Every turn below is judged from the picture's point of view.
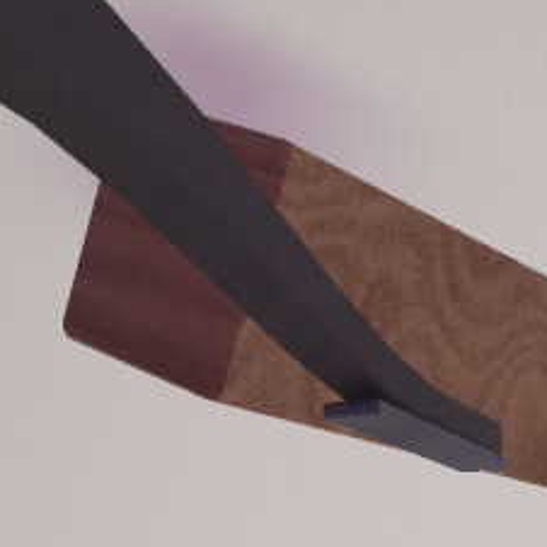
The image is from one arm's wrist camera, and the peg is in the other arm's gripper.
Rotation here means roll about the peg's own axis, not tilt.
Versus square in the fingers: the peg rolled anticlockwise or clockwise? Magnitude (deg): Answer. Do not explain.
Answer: Clockwise, 9 deg
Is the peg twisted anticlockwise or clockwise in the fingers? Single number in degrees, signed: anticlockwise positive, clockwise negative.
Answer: -9
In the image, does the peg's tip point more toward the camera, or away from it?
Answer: Toward
